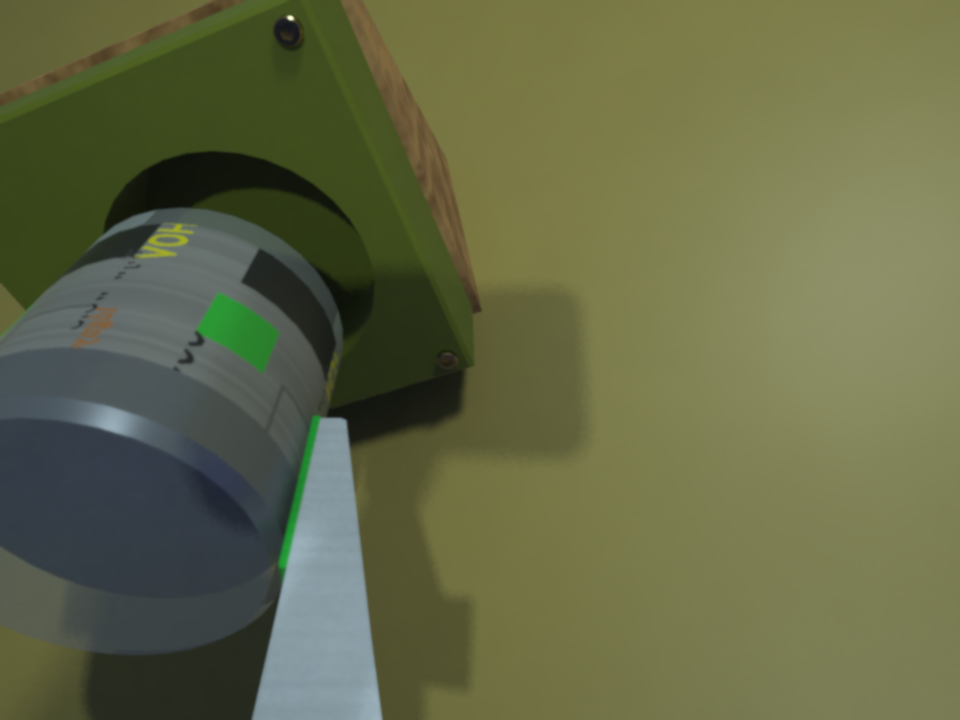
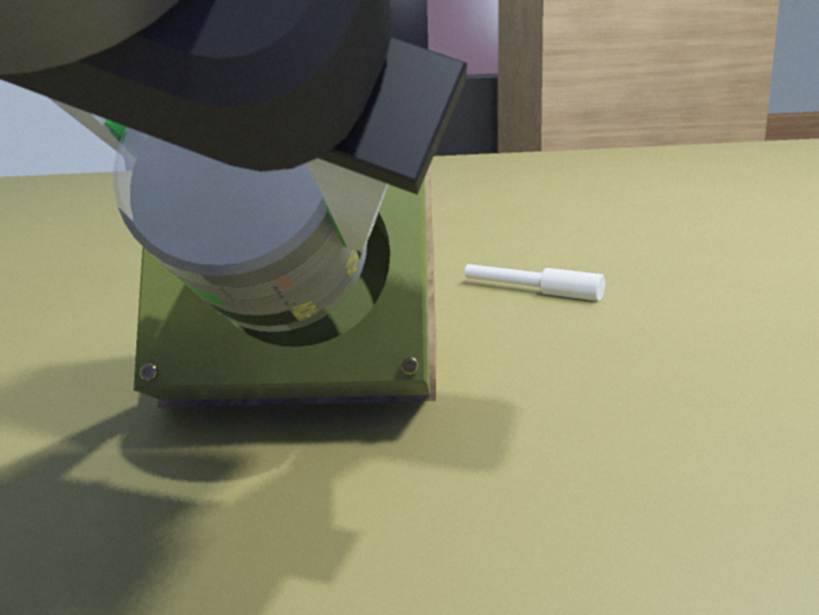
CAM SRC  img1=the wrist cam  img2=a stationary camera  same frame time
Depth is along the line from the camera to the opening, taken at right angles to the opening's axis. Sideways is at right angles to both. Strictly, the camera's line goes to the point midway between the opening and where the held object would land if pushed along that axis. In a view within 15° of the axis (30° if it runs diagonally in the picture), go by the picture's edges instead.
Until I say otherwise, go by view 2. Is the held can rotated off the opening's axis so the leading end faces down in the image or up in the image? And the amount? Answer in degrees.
1.3° down

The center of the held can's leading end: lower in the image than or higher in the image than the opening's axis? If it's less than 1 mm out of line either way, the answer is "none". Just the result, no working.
Lower

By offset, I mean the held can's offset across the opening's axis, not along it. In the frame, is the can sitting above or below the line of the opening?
Below

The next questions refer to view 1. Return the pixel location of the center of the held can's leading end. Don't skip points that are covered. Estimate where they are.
x=216, y=324

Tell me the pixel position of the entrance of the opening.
x=241, y=280

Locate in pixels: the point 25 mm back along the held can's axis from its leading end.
x=176, y=395

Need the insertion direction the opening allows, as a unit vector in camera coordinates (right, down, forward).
[-0.03, -0.60, 0.80]

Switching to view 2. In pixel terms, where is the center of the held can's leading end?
x=279, y=246

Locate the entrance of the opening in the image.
x=297, y=255

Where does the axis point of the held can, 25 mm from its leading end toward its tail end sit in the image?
x=260, y=217

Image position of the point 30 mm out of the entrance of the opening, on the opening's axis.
x=279, y=225

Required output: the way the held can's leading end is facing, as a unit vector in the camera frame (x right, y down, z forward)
[0.05, 0.25, 0.97]

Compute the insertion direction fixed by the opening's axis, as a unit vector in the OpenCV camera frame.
[0.04, 0.22, 0.97]

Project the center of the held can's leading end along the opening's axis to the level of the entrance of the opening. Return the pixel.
x=288, y=260

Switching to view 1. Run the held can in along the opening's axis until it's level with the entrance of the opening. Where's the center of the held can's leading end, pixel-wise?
x=233, y=289

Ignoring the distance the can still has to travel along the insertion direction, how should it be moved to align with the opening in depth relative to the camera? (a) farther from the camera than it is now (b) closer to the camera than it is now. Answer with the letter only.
b

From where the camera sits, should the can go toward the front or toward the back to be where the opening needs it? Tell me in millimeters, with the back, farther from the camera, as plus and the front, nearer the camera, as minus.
-3 mm
